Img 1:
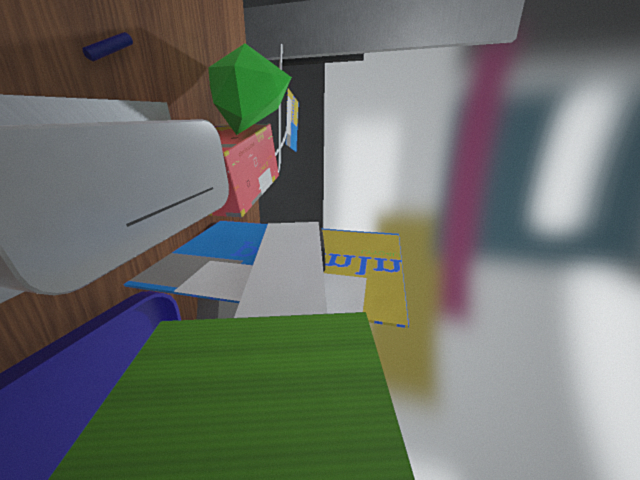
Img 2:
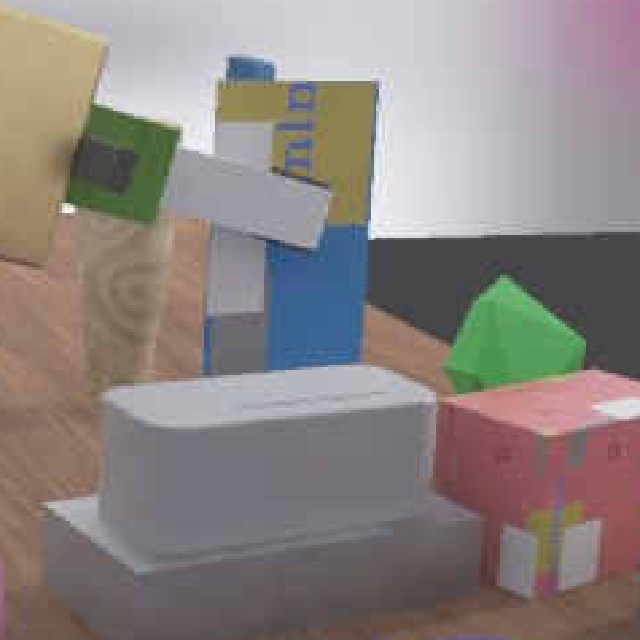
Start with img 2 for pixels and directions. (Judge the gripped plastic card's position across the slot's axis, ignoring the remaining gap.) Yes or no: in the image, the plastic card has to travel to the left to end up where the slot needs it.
No

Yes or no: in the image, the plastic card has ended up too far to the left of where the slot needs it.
Yes

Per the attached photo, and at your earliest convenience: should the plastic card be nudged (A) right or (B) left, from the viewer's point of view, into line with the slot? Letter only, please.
A

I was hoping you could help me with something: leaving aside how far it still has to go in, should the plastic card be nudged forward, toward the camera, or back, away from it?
back

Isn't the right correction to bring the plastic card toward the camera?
No

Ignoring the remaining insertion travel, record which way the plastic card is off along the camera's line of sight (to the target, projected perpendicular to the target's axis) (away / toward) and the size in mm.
Toward, 19.8 mm
